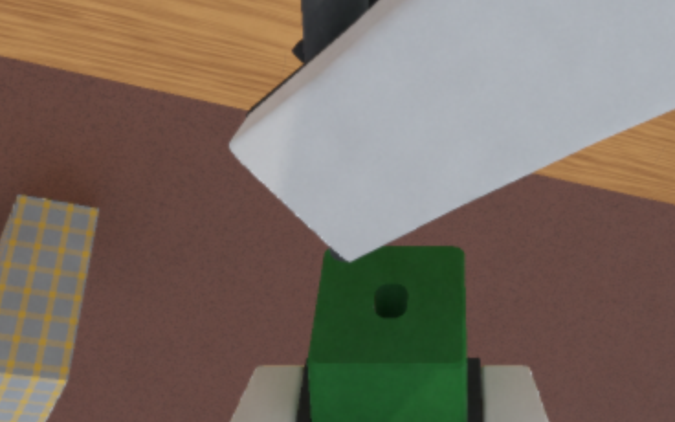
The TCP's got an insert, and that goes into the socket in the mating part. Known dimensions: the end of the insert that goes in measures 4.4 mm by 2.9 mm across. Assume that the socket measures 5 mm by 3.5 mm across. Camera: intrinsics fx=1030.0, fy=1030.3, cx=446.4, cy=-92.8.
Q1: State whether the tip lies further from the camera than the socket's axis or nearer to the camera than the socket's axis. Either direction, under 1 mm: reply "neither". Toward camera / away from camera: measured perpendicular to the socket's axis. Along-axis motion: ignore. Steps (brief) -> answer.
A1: Tip at (346, 244), socket at (390, 300)
Gap along the axis ≈ 7.2 mm
Pushed straight in, it lands at (349, 300)
Its miss has a component of 3.3 px further from the camera
Scale that way ≈ 7.11 px/mm
Offset = 3.3 / 7.11 = 0.5 mm
Final answer: neither
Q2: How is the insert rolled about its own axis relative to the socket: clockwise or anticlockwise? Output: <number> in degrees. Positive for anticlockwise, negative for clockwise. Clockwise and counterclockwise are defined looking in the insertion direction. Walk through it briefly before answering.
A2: Across its tip, its midline runs from (332, 242) to (360, 247)
Matched to the socket, that would run from (332, 244) to (360, 245)
So it's rolled about 11° clockwise
Final answer: -11
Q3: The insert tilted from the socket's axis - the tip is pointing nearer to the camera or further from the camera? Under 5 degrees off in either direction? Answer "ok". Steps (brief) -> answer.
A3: If it were straight, the insert would be seen about 49° from end-on
It's seen about 41° from end-on
Its rear end leans 49 - 41 = 8° nearer to the camera, so its tip points further from the camera
Final answer: further
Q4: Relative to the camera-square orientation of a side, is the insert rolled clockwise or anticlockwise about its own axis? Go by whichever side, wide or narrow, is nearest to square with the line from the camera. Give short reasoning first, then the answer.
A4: Across its tip, its midline runs from (332, 242) to (360, 247)
Square to the camera, that would run from (332, 246) to (360, 243)
So it's rolled about 18° clockwise
Final answer: clockwise
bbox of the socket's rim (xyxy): [373, 283, 407, 318]
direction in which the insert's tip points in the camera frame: [-0.02, 0.86, 0.51]
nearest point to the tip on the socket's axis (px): (389, 245)
